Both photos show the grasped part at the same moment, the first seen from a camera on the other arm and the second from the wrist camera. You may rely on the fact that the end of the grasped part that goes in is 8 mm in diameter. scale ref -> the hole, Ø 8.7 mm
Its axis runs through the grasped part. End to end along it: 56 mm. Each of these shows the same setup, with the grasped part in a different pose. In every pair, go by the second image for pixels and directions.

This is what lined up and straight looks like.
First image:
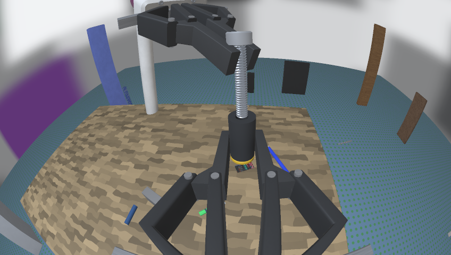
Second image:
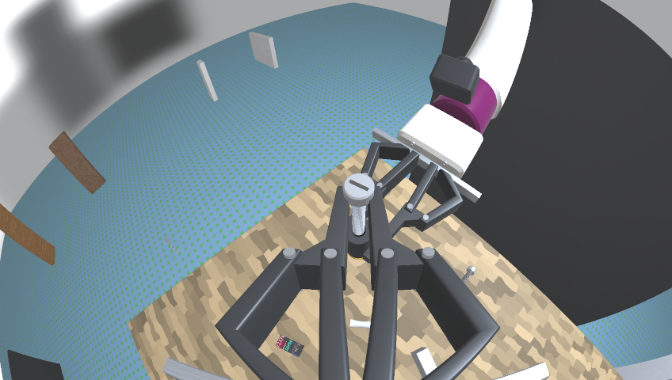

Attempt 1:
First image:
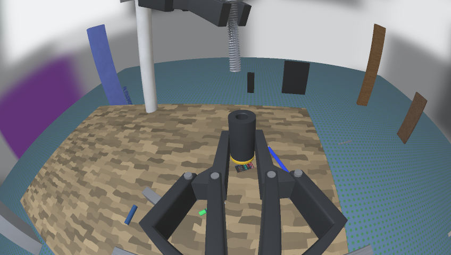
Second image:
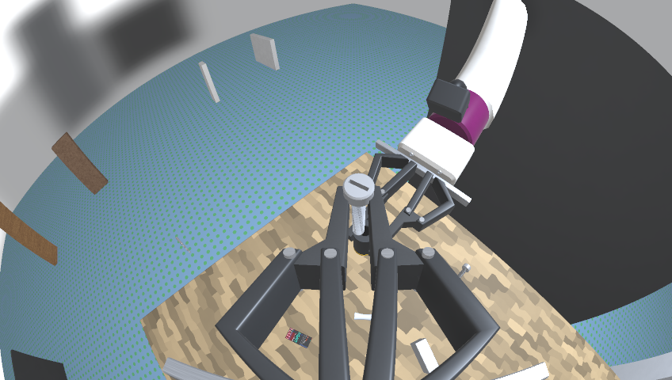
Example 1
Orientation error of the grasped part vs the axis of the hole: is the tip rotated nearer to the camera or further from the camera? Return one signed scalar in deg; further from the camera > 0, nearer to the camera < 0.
0
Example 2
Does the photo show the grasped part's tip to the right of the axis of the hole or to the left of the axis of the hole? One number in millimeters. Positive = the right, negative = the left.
-4.7
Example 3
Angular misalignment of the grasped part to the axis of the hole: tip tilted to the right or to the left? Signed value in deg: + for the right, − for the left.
0
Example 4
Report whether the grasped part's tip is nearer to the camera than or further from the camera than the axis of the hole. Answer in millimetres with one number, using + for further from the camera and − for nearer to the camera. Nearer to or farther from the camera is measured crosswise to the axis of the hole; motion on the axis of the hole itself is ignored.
-11.7
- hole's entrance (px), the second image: [364, 230]
